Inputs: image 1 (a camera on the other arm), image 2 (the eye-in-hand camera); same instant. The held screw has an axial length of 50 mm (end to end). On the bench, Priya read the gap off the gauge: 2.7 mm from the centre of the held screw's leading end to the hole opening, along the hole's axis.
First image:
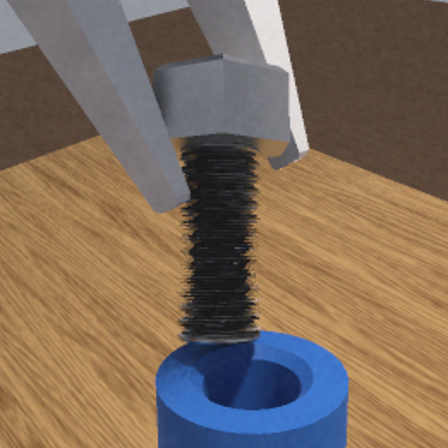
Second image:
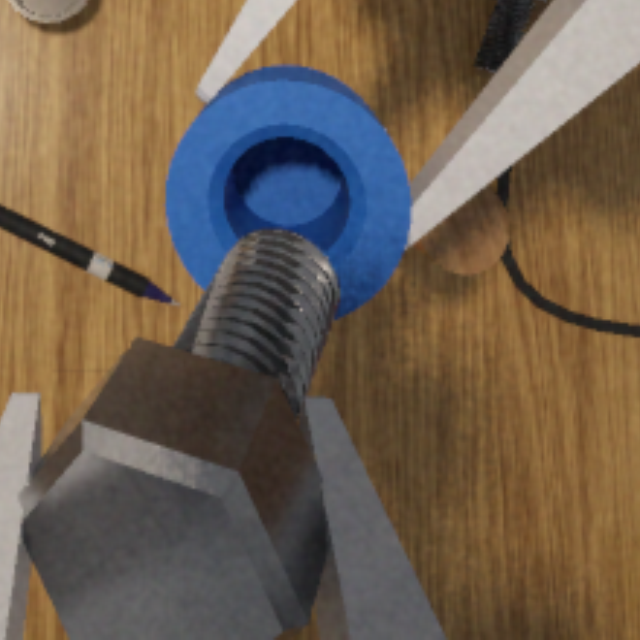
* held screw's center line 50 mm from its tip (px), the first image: (220, 78)
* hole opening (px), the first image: (251, 373)
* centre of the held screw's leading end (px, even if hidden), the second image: (282, 279)

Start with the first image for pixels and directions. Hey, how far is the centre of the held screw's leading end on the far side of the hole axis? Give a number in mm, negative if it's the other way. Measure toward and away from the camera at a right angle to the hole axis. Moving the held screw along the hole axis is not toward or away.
7.6

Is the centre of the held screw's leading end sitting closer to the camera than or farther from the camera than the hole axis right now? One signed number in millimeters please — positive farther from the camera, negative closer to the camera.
7.6
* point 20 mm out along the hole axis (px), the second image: (285, 239)
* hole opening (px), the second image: (286, 203)
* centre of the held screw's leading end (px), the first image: (219, 339)

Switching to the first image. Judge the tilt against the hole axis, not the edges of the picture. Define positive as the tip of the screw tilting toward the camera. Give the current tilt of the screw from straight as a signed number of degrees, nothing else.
20
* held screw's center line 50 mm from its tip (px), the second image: (144, 573)
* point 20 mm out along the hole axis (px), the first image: (251, 265)
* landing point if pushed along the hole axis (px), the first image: (219, 352)
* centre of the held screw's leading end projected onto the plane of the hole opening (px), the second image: (282, 274)

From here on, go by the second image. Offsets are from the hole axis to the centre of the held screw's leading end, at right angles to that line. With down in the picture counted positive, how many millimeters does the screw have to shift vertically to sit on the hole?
-9.5 mm

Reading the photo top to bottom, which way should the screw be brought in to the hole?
Toward the top
